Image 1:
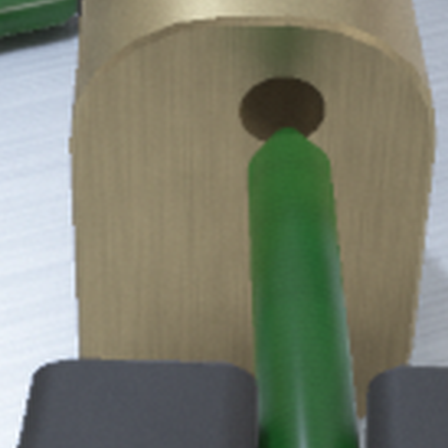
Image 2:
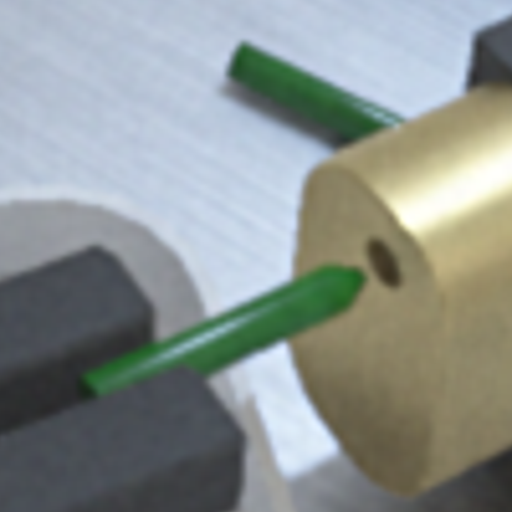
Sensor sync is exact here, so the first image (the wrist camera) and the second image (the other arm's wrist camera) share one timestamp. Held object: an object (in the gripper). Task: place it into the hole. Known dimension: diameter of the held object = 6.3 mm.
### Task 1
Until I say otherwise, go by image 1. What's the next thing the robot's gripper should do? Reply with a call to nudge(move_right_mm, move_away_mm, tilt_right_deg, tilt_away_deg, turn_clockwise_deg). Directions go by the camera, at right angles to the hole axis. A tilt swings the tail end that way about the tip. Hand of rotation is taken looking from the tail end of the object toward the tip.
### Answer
nudge(-0.2, 0.0, 0, 1, 0)
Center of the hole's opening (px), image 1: [282, 110]
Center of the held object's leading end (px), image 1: [286, 138]
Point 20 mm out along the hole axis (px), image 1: [297, 301]
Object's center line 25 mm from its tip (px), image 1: [305, 395]
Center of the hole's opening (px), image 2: [383, 263]
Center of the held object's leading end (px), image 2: [362, 275]
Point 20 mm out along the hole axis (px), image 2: [244, 331]
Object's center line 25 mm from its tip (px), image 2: [184, 359]
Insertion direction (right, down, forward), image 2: [0.87, -0.36, 0.33]
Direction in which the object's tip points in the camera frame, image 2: [0.88, -0.34, 0.34]
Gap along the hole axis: 3.3 mm
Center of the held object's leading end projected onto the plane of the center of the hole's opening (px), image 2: [384, 264]
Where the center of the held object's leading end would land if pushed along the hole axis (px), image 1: [284, 111]
